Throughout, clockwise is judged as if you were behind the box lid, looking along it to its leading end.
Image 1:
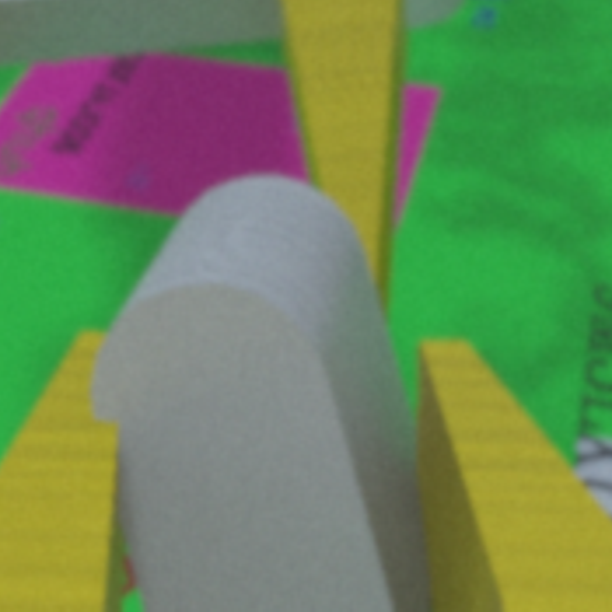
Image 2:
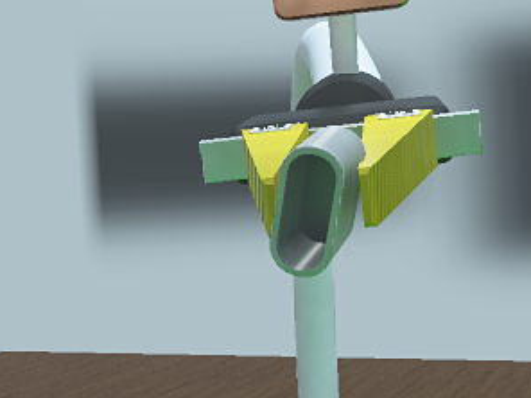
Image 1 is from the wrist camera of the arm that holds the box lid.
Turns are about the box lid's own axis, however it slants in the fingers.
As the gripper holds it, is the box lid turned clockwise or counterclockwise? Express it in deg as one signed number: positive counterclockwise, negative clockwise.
17

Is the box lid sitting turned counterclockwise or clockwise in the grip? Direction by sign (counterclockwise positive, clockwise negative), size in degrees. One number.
17

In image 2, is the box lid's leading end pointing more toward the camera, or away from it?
Toward
